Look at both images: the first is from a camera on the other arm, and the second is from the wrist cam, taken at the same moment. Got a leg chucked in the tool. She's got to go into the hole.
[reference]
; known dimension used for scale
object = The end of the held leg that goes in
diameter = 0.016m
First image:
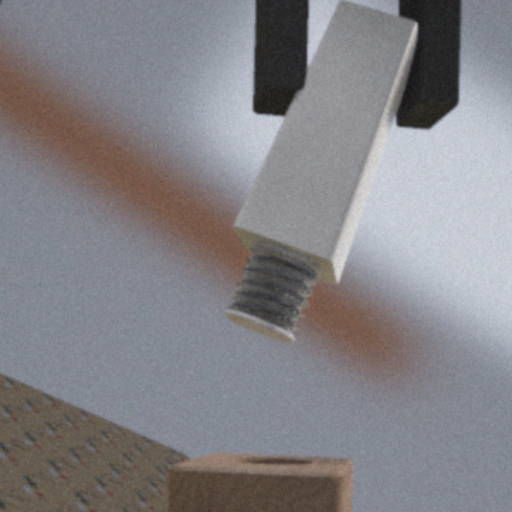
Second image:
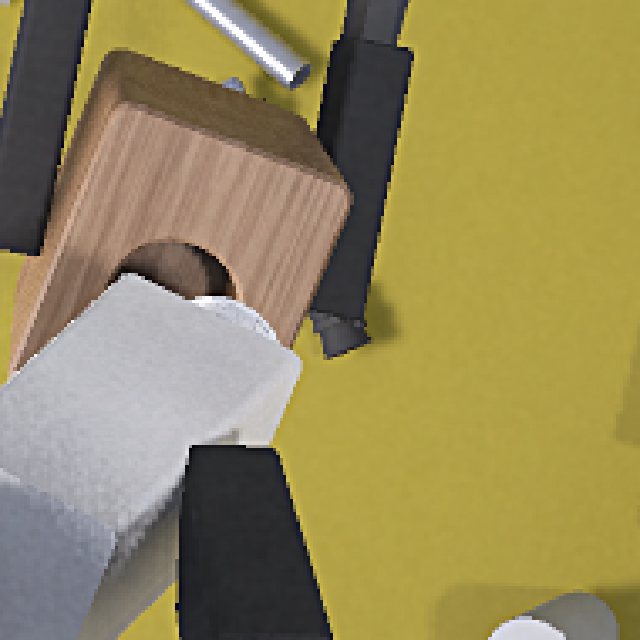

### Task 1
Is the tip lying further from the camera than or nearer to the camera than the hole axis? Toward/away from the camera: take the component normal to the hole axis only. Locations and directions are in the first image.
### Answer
nearer
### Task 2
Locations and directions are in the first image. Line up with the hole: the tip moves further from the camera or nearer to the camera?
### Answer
further
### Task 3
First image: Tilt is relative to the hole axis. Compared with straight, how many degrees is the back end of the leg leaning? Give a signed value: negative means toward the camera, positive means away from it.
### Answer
+1.8°
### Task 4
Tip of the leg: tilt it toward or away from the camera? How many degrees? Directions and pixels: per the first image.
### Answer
Away, 1.8°
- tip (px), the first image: [258, 329]
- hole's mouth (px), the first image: [270, 460]
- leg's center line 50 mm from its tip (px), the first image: [347, 107]
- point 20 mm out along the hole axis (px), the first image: [273, 365]
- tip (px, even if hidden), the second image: [219, 362]
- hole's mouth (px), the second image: [173, 306]
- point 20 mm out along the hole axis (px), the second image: [182, 355]
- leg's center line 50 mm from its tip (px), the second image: [66, 504]
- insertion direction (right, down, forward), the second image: [0.02, -0.15, 0.99]
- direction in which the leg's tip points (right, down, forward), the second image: [0.36, -0.10, 0.93]
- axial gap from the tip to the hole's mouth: 27.2 mm
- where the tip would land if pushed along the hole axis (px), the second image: [202, 294]
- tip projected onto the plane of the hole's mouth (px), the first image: [254, 461]
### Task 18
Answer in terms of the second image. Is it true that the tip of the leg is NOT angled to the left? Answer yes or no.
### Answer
yes
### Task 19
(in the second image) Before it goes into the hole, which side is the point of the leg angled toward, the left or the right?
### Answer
It's angled toward the right.
